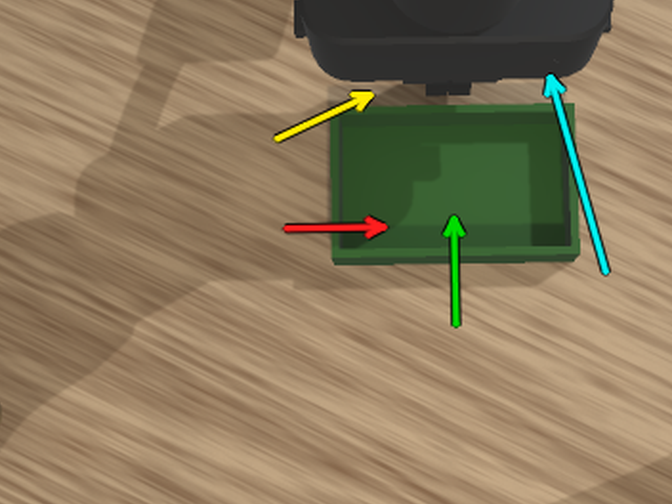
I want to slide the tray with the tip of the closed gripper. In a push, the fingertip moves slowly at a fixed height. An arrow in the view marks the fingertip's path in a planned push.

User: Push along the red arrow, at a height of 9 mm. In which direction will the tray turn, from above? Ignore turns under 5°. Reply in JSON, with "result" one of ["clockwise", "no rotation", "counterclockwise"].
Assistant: {"result": "counterclockwise"}
